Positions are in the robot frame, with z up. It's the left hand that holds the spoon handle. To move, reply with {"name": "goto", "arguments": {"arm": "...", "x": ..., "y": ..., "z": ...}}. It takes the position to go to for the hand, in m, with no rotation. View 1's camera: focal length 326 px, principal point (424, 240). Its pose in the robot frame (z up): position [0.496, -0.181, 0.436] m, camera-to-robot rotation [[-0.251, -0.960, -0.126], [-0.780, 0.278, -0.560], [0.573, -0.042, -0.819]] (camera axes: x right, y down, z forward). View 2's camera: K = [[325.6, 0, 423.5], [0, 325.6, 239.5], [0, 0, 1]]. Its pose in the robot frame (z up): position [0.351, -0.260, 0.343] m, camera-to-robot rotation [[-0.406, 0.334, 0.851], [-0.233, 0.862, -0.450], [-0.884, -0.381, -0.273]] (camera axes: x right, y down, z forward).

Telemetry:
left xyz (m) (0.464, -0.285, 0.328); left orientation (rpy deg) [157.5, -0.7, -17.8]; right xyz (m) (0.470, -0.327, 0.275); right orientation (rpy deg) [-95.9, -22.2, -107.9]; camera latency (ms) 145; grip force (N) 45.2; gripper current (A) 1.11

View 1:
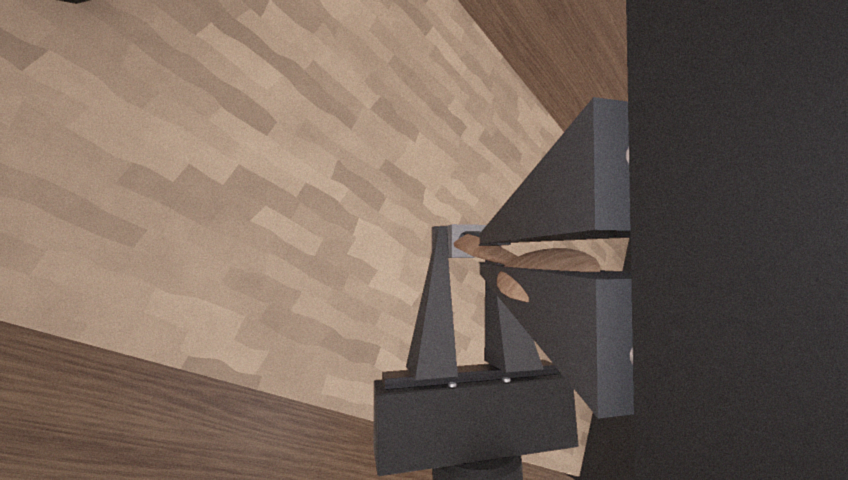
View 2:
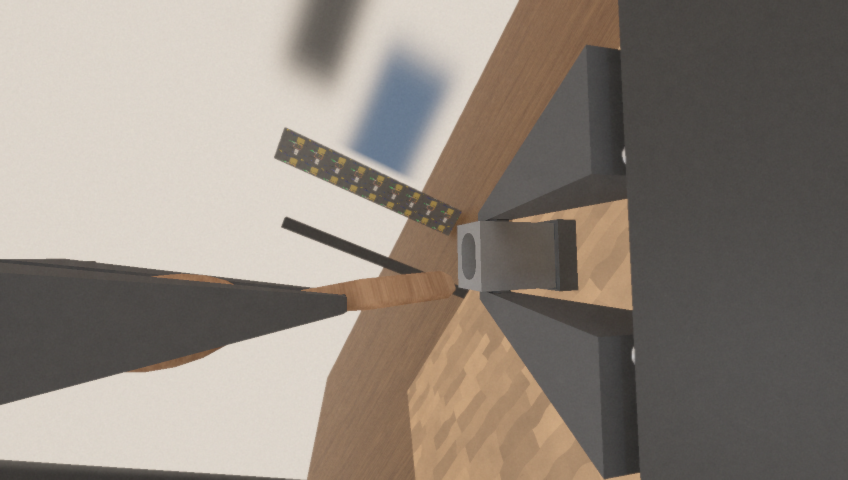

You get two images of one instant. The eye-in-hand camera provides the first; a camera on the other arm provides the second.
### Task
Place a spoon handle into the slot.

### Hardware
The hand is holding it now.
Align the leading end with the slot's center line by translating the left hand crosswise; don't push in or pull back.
{"name": "goto", "arguments": {"arm": "left", "x": 0.461, "y": -0.295, "z": 0.332}}
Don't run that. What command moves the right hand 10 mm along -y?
{"name": "goto", "arguments": {"arm": "right", "x": 0.470, "y": -0.337, "z": 0.275}}
